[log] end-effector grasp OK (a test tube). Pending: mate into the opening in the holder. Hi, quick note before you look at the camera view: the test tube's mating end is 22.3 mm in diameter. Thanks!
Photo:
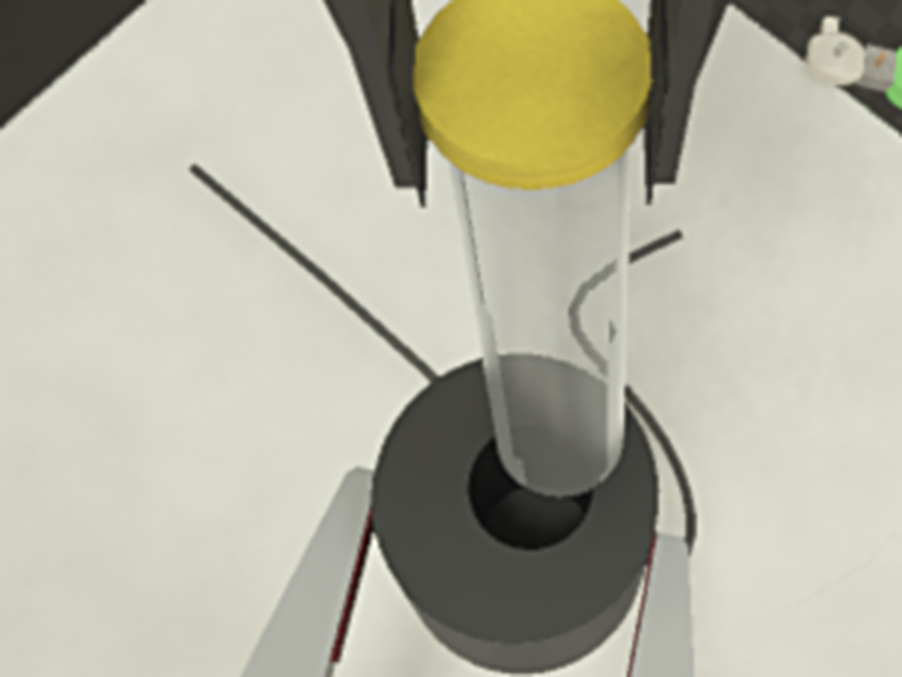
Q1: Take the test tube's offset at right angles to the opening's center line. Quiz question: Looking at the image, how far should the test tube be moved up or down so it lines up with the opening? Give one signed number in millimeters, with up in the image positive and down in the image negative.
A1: -6.6 mm
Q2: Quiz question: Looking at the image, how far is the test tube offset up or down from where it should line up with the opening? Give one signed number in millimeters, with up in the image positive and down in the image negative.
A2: +6.6 mm
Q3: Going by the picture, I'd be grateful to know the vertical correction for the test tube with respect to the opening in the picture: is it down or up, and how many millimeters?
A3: Down, 6.6 mm
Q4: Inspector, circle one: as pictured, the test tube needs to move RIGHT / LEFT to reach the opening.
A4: Left
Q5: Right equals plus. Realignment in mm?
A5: -5.5 mm
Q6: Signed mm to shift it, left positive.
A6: 5.5 mm
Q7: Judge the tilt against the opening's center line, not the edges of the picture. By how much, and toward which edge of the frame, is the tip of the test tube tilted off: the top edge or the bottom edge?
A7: 7° toward the bottom edge
